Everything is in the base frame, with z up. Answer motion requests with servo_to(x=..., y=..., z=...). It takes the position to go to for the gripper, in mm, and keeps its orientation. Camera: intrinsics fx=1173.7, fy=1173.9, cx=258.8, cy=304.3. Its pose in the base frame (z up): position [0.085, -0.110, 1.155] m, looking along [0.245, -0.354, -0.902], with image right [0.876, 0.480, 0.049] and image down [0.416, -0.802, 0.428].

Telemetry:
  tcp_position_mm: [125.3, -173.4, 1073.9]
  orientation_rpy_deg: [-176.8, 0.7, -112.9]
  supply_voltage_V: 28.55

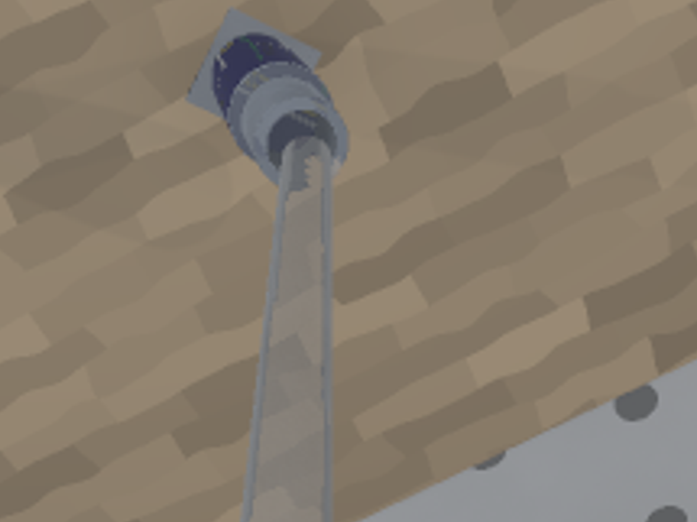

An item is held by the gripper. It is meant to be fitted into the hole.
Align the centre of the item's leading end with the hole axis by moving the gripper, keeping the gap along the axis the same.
servo_to(x=129.5, y=-174.5, z=1074.1)
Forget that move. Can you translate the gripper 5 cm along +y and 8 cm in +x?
servo_to(x=205.3, y=-123.4, z=1073.9)
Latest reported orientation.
[-176.8, 0.7, -112.9]
